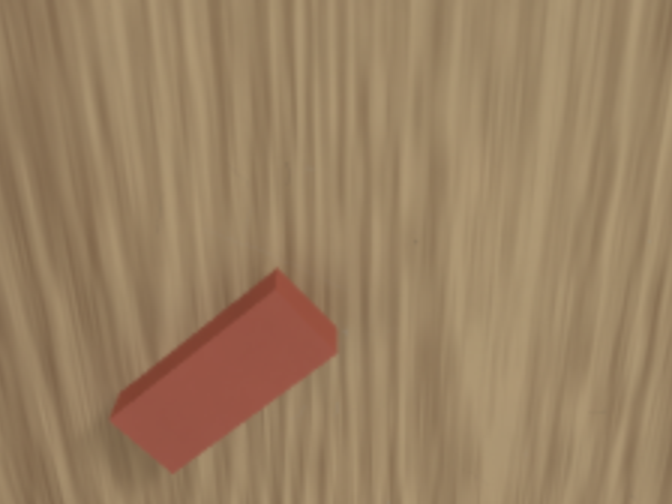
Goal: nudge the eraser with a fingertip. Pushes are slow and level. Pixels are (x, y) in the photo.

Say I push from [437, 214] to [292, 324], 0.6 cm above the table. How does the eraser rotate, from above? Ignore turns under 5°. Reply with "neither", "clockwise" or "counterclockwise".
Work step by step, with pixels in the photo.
In the photo, it goes mostly left.
The center of mass is at [223, 374].
The push's line passes through the center of mass.
Pushing left, through the center of mass, slides it with almost no turn.
Answer: neither
